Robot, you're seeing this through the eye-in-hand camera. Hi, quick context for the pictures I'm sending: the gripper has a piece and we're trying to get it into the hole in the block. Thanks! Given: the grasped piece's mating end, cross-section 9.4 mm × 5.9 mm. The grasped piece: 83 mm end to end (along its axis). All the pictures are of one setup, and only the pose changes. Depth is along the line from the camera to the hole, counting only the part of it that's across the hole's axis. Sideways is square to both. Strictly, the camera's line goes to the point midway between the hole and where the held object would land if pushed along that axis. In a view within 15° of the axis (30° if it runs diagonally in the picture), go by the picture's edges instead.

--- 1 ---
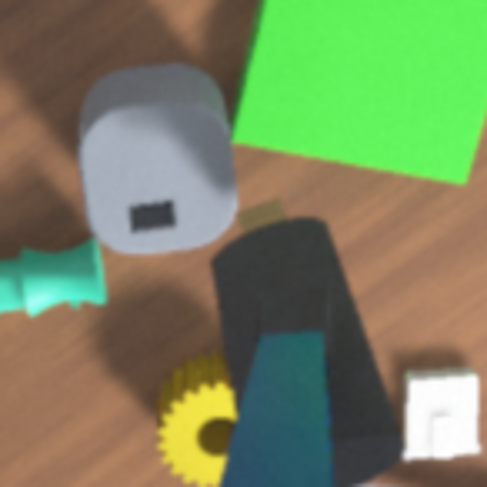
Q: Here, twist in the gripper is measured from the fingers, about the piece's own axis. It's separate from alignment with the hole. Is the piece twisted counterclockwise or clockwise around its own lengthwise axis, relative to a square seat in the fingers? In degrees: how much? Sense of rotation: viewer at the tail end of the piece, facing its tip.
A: counterclockwise, 13.8°

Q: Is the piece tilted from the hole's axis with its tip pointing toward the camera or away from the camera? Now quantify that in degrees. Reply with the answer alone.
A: toward, 3.7°

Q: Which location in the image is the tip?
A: (261, 215)

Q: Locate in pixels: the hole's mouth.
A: (151, 216)

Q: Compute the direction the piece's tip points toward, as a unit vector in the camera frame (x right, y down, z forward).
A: [-0.16, -0.35, 0.92]

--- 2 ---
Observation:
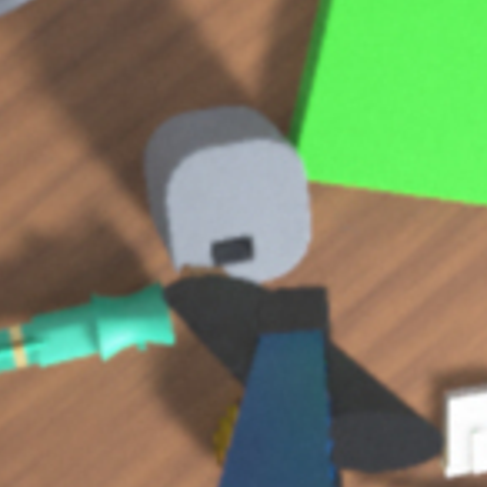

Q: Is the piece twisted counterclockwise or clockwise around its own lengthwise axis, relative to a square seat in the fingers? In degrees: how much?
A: clockwise, 19.2°

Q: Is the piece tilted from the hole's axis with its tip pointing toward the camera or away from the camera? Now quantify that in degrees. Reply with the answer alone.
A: away, 1.1°

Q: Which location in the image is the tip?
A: (199, 278)

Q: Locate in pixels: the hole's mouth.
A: (232, 251)

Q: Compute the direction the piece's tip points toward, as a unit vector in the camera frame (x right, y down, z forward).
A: [-0.40, -0.14, 0.90]

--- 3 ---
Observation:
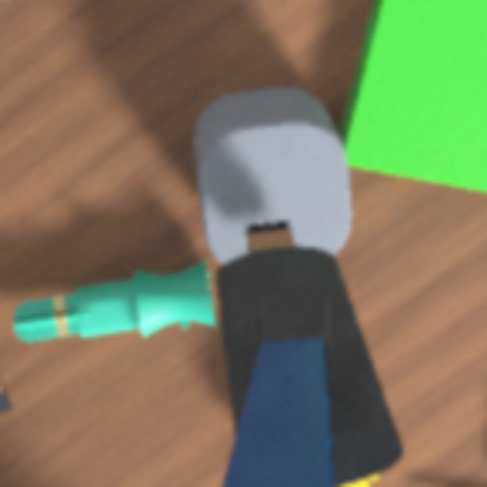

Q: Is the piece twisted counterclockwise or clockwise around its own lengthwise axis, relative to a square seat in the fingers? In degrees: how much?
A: 0.0°

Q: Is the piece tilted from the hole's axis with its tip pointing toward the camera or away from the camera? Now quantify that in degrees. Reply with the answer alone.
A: 0.0°

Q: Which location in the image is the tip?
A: (270, 244)

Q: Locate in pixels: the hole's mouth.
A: (268, 235)

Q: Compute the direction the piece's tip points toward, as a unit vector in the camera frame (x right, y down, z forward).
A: [-0.13, -0.25, 0.96]

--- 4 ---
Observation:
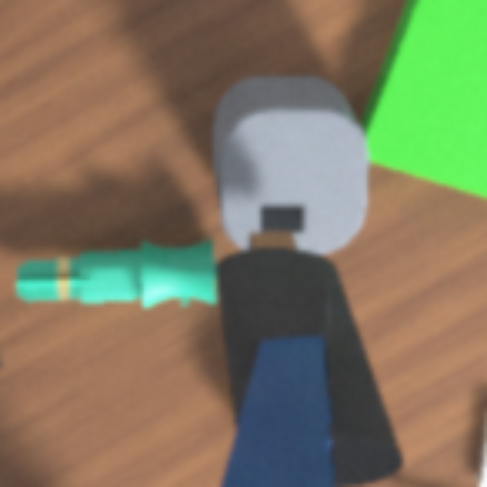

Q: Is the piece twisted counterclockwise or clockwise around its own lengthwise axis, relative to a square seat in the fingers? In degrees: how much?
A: clockwise, 9.7°

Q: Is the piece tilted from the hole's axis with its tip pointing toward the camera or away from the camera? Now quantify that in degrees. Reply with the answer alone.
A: 0.0°

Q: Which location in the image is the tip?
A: (270, 244)

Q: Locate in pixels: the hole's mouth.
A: (282, 219)

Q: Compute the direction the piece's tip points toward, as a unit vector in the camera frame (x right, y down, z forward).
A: [-0.13, -0.25, 0.96]

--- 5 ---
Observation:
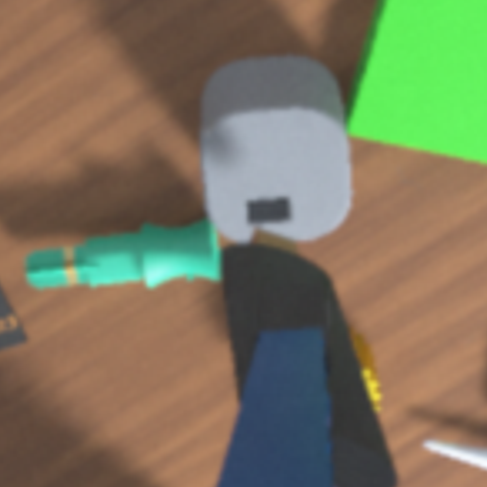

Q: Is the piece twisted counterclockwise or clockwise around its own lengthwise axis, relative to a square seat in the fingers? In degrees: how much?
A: clockwise, 26.4°

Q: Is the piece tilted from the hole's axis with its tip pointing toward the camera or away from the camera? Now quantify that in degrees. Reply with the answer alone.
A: away, 9.6°

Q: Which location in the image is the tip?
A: (270, 245)

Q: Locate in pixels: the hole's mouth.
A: (268, 210)

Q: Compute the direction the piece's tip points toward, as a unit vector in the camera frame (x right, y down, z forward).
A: [-0.13, -0.25, 0.96]

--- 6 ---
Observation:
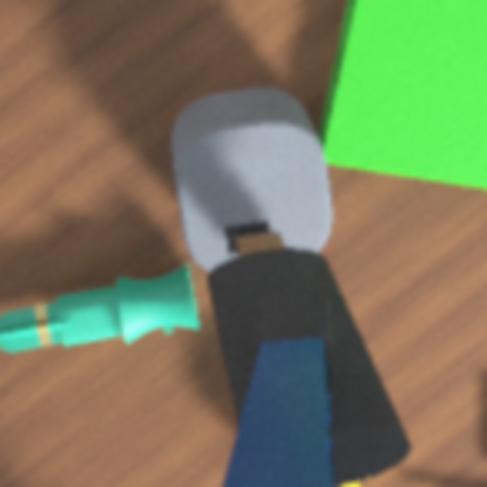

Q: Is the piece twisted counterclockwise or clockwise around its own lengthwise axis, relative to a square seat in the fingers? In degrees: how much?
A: 0.0°

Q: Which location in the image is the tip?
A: (259, 246)

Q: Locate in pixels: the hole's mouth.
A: (248, 237)

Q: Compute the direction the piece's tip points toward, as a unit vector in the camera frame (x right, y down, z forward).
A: [-0.18, -0.24, 0.95]

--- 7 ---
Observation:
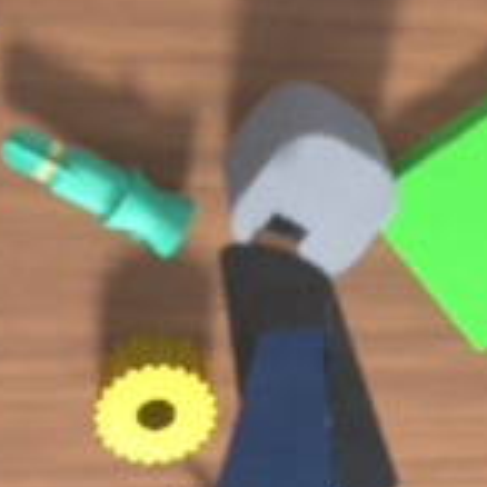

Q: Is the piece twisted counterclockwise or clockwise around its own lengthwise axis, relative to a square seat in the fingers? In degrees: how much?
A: clockwise, 27.5°

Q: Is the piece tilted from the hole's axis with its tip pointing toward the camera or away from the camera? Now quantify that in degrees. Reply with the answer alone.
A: away, 9.3°

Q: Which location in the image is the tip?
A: (270, 245)

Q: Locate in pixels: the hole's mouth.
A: (284, 231)

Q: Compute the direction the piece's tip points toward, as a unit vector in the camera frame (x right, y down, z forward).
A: [-0.13, -0.25, 0.96]

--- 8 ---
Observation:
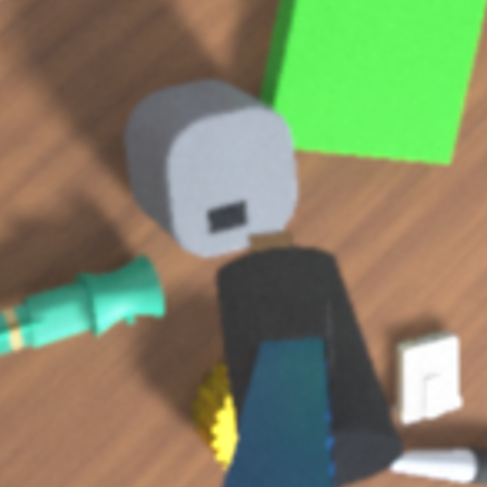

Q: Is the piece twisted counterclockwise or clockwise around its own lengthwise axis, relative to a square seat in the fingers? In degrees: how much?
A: 0.0°

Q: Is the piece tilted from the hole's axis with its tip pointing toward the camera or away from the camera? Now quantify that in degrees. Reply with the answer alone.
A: away, 14.7°

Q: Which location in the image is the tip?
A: (270, 244)

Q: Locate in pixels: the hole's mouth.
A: (227, 217)

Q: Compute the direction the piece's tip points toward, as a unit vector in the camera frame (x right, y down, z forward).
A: [-0.13, -0.25, 0.96]
